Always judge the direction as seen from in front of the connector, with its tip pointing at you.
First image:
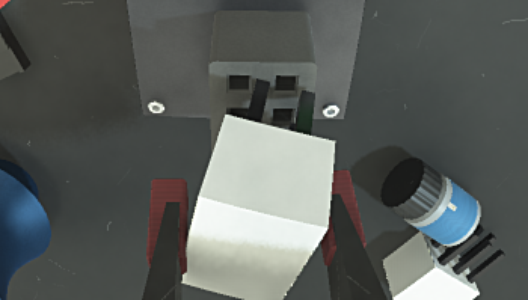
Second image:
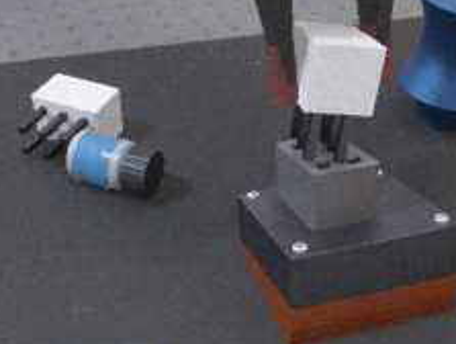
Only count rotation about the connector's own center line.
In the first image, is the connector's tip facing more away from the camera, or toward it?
Away
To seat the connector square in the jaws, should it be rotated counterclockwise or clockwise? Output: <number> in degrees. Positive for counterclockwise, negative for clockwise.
-11
